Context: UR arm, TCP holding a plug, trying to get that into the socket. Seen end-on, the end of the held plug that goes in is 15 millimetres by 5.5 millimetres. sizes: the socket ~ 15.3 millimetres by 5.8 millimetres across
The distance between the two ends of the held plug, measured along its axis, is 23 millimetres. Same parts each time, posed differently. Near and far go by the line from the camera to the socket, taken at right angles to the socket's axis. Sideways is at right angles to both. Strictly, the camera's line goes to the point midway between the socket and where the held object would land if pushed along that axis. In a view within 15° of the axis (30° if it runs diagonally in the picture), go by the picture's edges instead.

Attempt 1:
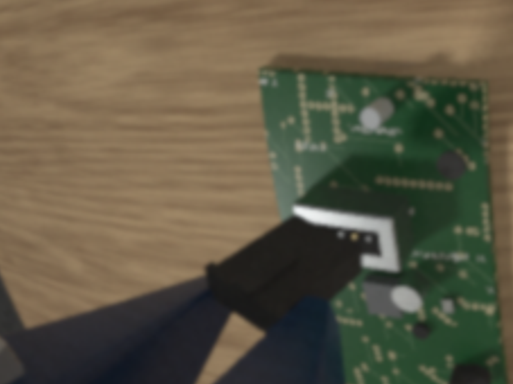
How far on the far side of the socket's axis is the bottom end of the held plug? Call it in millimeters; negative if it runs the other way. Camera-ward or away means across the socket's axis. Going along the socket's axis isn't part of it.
-4.3
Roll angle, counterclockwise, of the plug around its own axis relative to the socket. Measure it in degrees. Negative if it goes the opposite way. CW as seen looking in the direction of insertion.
-10
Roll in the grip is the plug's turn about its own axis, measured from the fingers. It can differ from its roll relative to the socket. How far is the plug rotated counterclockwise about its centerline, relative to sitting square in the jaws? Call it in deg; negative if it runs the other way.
-15
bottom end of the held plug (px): [329, 241]

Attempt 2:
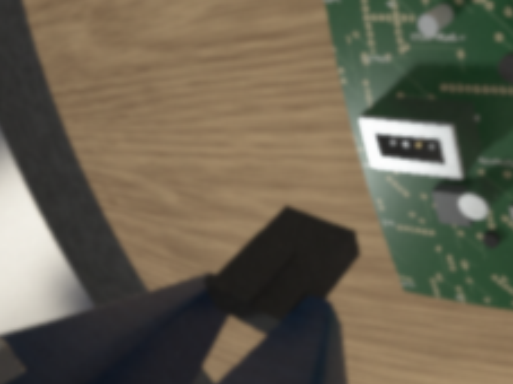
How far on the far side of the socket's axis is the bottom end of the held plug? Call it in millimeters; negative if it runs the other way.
7.9
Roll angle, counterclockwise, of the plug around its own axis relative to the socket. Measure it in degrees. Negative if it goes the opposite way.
-9
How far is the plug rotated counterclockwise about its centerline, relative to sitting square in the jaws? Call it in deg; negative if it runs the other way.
-9
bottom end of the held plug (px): [323, 228]

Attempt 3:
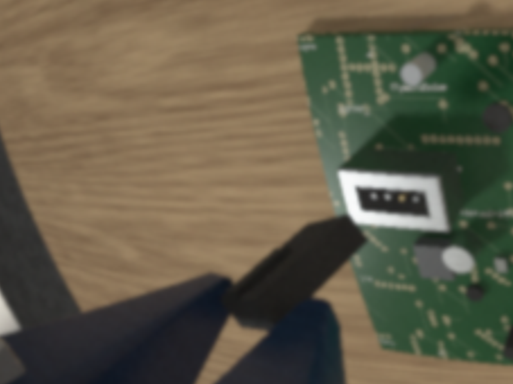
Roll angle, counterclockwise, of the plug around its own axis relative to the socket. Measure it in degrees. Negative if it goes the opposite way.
25
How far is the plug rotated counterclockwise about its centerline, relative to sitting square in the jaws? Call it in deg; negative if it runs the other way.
26
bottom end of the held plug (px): [337, 230]

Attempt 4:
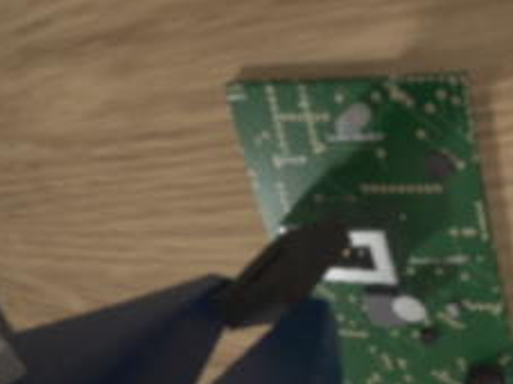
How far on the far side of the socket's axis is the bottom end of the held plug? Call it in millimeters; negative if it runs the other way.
-2.1
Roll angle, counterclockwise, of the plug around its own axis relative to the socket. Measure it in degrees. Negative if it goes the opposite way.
21
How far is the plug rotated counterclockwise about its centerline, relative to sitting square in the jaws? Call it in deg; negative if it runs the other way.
21
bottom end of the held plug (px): [316, 236]

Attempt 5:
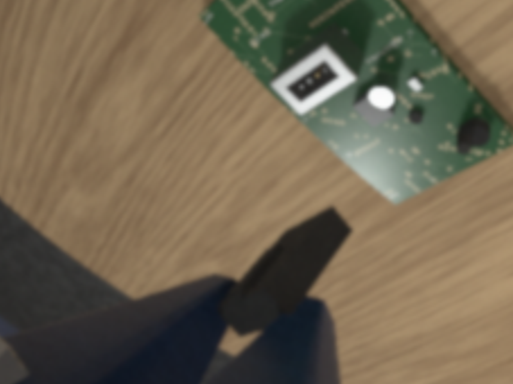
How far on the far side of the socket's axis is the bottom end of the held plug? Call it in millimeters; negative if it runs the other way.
-9.4
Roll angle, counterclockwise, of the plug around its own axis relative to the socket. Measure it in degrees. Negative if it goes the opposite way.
2
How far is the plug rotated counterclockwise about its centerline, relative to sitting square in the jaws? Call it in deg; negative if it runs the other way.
29
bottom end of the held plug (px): [318, 229]

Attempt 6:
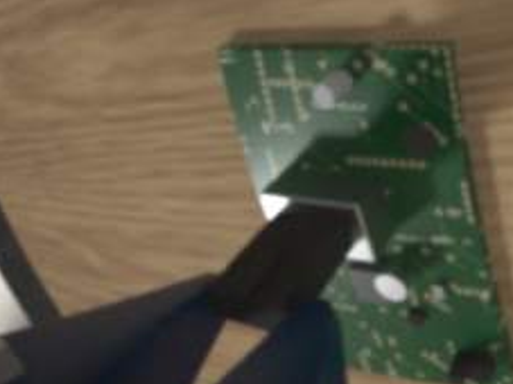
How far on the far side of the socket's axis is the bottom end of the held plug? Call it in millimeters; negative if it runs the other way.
0.0
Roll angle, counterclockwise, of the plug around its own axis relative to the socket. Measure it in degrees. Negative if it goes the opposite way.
0
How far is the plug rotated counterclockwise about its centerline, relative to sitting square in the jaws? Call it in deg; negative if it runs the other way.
0
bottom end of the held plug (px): [314, 229]

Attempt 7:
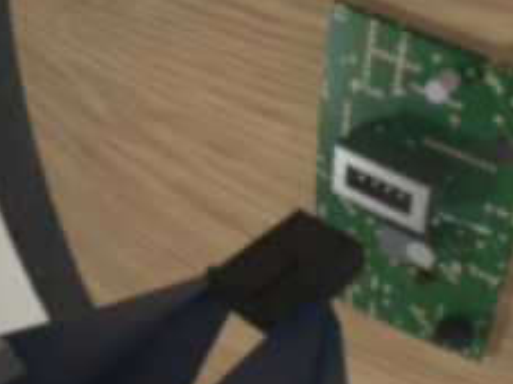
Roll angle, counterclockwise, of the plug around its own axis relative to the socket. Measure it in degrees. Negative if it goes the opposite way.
7
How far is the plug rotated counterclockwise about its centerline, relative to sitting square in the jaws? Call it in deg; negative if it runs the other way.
-13
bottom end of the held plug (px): [332, 236]

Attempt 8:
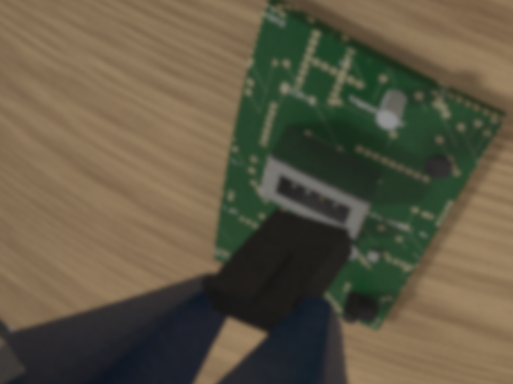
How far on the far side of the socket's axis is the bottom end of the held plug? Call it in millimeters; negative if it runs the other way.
-4.3
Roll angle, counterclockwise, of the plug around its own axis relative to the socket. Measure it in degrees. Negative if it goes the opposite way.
25
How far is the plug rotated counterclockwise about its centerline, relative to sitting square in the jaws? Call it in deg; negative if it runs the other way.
-9
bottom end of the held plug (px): [314, 229]
